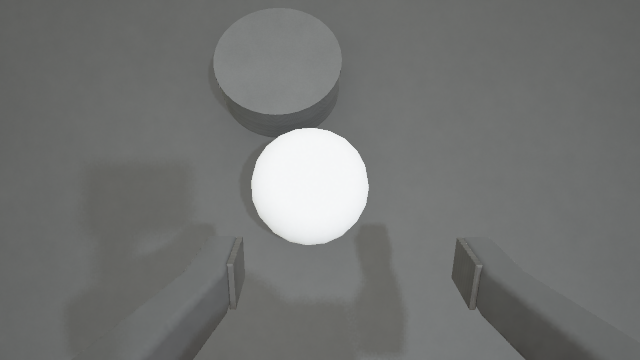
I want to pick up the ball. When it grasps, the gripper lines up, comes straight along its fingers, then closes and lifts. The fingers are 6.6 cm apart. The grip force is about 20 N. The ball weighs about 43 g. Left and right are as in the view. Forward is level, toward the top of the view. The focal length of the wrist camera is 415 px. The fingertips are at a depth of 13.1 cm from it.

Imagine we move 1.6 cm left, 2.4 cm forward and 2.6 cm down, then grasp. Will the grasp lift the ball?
No

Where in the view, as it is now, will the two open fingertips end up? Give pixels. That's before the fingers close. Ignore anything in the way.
(217, 207) and (385, 208)

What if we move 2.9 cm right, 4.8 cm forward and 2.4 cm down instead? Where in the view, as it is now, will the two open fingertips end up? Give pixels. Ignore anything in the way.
(331, 151) and (491, 152)

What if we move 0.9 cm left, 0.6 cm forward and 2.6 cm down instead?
(231, 254) and (406, 255)

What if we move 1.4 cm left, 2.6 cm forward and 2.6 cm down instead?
(222, 202) and (389, 203)

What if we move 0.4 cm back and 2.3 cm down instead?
(253, 278) and (434, 279)
